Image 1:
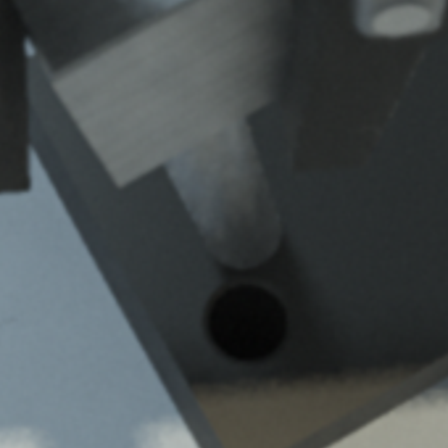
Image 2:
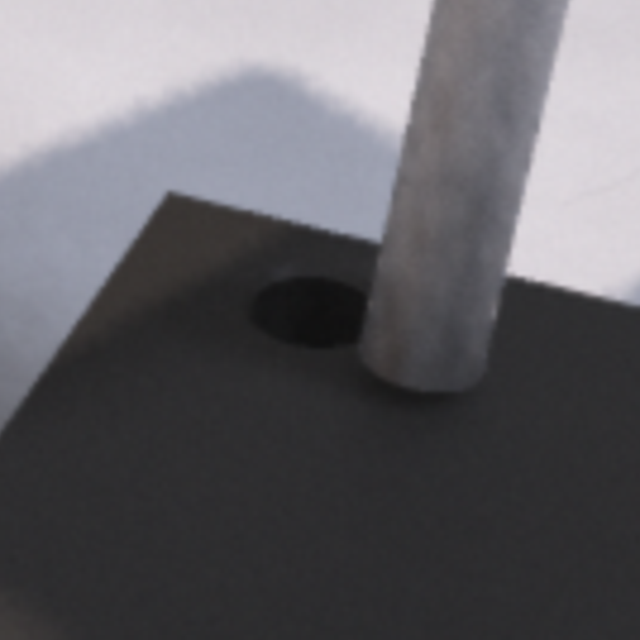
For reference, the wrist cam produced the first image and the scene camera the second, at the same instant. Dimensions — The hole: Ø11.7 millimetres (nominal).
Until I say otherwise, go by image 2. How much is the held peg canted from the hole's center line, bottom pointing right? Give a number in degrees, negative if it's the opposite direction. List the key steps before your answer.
Bottom at [420, 361]
30 mm back along its center line: [488, 57]
If it were straight, that would be at [449, 76]
The difference has a component of 37.8 px right
At about 11.69 px/mm, that's 37.8 / 11.69 = 3.2 mm
Its back end leans asin(3.2 / 30) = 6° that way, so its bottom points left
=> -6
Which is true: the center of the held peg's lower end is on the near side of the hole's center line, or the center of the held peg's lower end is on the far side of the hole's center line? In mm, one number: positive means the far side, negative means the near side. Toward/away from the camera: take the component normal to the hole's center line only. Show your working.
Image 2: bottom at [420, 361], hole at [314, 305]
Image 1: bottom at [243, 231], hole at [248, 321]
Let g be the gap along the axis, d the offset away from image 2's camera, and s the offset to the right in image 2
s ≈ 10.0 mm
In image 2 it looks -4.2 mm out along the axis: 0.82 g + 0.58 d - 0.01 s = -4.2
In image 1 it looks 12.8 mm out along the axis: 0.27 g - 0.79 d + 0.54 s = 12.8
Solving: g = 1.3 mm, d = -8.9 mm
=> -8.9
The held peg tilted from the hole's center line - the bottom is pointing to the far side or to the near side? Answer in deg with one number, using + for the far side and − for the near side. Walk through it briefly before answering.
If it were straight, the held peg would be seen about 54° from end-on
It's seen about 63° from end-on
Its back end leans 63 - 54 = 9° to the far side, so its bottom points to the near side
=> -9
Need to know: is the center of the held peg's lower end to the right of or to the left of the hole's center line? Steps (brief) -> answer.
Bottom at [420, 361], hole at [314, 305]
Gap along the axis ≈ 1.2 mm
Pushed straight in, it lands at [419, 371]
Its miss has a component of 110.4 px right
Scale that way ≈ 11.01 px/mm
Offset = 110.4 / 11.01 = 10.0 mm
=> right
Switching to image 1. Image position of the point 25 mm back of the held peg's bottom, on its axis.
[217, 172]
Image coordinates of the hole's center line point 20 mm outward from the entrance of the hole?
[256, 279]
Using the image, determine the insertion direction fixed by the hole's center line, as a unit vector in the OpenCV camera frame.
[0.00, 0.46, 0.89]
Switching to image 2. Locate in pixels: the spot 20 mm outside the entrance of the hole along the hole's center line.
[329, 121]
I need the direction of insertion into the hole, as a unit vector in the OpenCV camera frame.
[-0.08, 0.83, 0.55]
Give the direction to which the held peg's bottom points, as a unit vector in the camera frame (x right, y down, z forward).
[-0.19, 0.89, 0.41]
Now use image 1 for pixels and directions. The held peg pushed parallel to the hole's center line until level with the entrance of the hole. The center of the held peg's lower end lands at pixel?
[243, 234]
